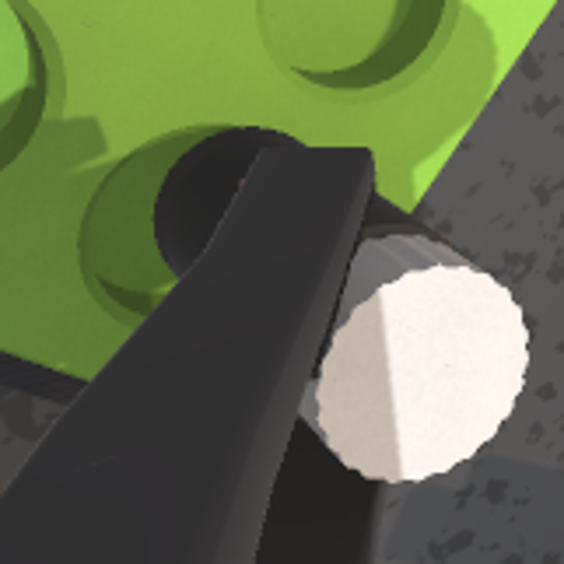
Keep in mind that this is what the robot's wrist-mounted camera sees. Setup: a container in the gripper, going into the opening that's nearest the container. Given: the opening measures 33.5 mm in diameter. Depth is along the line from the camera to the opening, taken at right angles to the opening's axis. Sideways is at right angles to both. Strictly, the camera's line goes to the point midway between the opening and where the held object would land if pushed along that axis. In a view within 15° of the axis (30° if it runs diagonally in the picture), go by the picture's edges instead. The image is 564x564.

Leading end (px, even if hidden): (242, 209)
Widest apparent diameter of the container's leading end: 157 px
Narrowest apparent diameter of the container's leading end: 140 px
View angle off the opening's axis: 32°
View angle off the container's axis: 25°
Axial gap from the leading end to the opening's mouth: 1.8 mm
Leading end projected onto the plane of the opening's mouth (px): (237, 205)

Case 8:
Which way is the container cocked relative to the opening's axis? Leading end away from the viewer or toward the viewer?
Away

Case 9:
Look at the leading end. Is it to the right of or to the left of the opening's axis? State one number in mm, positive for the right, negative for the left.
7.3
